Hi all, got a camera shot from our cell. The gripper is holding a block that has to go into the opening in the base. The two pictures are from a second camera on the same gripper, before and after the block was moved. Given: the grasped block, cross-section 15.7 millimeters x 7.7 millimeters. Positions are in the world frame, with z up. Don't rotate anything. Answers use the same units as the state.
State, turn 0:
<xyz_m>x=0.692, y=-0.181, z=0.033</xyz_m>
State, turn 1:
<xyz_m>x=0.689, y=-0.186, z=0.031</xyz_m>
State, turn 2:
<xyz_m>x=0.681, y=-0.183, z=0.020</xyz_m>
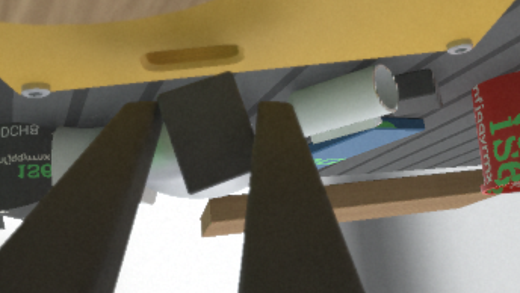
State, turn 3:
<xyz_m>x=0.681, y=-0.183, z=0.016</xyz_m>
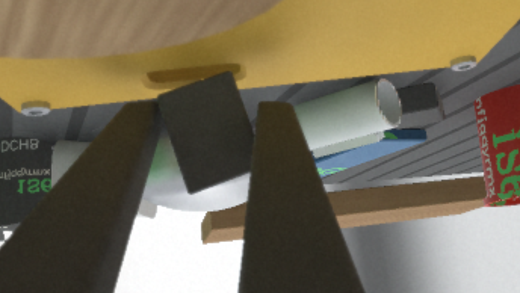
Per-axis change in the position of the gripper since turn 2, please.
x=0.000, y=0.000, z=-0.004
